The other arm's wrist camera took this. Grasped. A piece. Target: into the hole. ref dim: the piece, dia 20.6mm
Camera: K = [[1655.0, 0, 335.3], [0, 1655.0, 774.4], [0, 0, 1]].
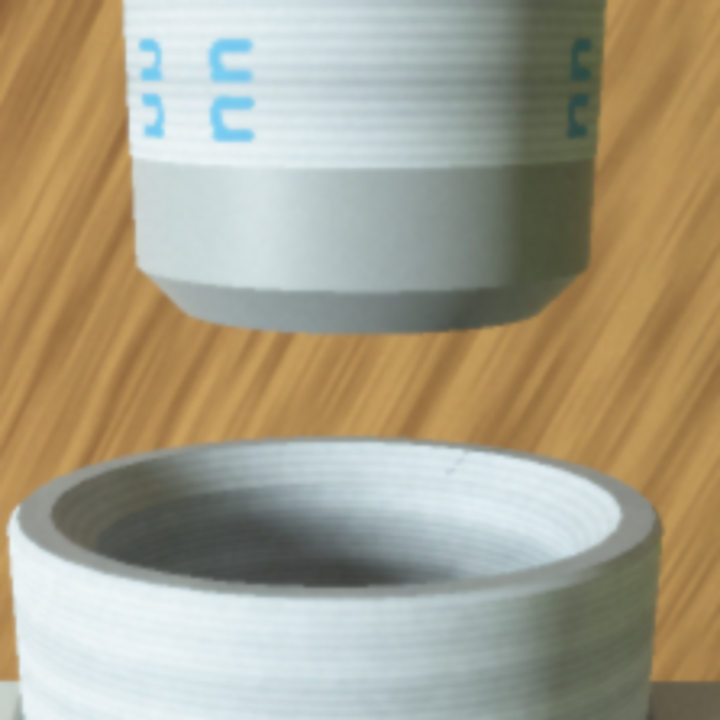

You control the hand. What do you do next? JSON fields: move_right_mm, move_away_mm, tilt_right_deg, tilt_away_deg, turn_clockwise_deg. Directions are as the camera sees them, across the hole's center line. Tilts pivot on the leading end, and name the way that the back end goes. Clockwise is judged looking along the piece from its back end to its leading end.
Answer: {"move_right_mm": -1.2, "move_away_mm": 0.1, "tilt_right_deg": 0, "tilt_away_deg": 0, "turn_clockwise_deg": 0}
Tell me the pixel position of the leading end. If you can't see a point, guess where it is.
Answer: (362, 306)
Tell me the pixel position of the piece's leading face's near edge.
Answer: (363, 334)
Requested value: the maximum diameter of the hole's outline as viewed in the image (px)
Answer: 489 px
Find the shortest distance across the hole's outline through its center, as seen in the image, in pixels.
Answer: 124 px
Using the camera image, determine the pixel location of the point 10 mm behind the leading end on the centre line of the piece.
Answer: (363, 71)
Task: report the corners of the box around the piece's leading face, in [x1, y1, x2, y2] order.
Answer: [183, 283, 542, 334]
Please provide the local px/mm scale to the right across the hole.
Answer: 20.6
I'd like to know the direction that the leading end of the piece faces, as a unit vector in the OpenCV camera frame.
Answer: [0.00, 0.92, 0.40]
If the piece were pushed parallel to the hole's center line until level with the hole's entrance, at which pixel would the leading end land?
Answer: (361, 503)
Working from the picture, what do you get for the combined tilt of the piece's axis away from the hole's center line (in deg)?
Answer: 0 degrees
